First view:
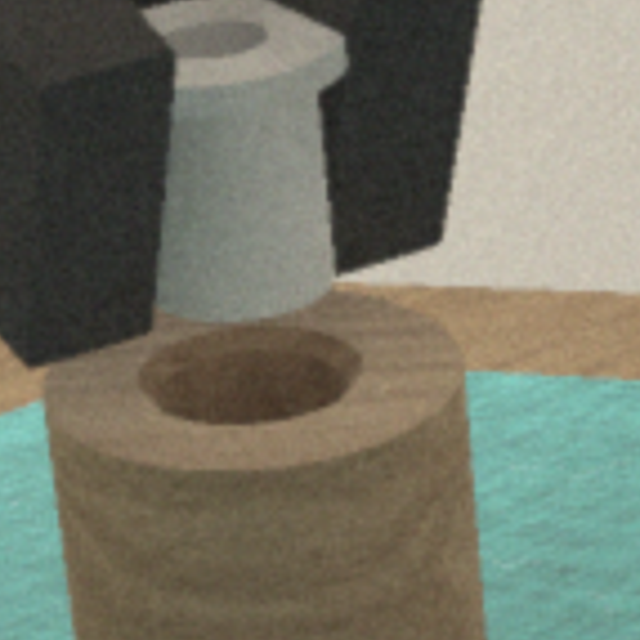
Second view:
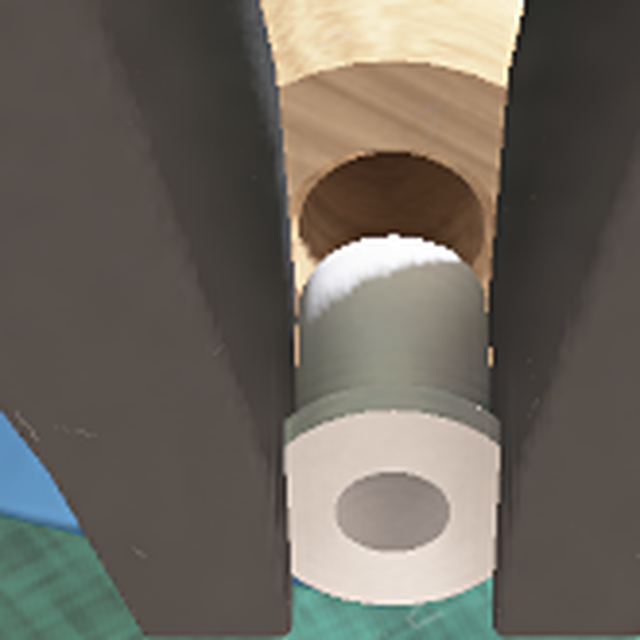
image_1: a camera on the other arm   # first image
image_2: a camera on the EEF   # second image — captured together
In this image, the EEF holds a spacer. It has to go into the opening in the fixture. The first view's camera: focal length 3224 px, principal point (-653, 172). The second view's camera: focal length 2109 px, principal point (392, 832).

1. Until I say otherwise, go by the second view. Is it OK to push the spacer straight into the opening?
Yes. It's lined up and straight, so guide it straight in.
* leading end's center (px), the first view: (239, 281)
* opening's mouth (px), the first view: (248, 373)
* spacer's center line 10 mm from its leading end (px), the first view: (223, 135)
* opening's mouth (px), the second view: (392, 242)
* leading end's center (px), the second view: (392, 313)
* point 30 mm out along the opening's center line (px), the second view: (392, 612)
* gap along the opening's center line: 6 mm
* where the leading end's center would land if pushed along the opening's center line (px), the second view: (392, 242)
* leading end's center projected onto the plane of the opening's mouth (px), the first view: (249, 373)
